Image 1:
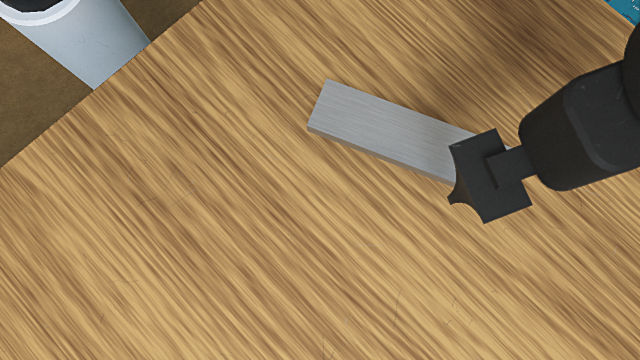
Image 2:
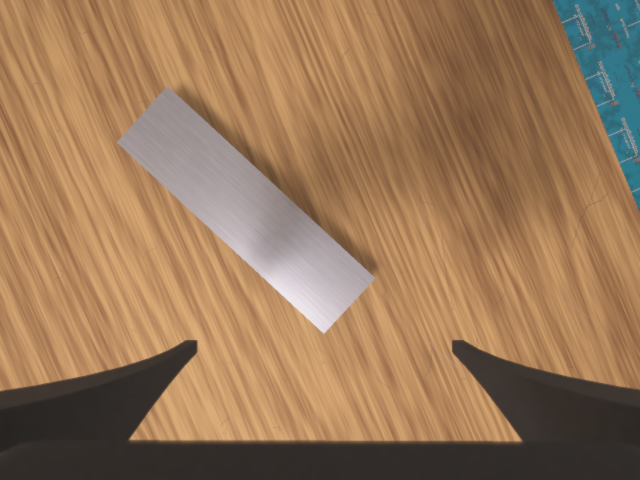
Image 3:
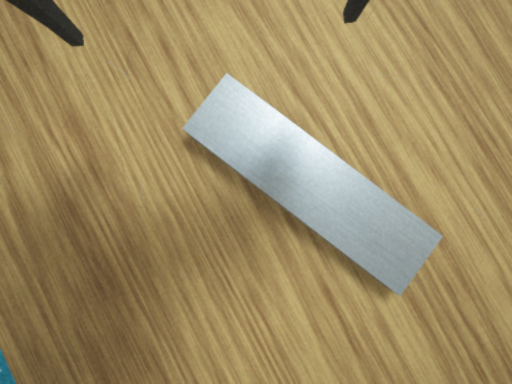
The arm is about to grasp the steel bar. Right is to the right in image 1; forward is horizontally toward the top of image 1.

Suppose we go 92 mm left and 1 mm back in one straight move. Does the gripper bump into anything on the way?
No
